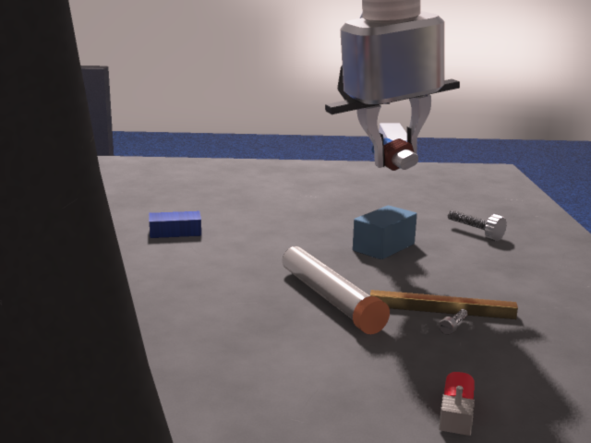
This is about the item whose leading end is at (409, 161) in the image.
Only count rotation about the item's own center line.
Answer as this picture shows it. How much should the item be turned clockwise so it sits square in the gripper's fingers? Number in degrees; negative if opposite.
13

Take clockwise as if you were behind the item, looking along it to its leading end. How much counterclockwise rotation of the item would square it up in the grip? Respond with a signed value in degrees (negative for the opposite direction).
13

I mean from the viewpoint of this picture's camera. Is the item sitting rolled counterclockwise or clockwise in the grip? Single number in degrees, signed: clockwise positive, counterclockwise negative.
-13

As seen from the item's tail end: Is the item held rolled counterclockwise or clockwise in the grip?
Clockwise
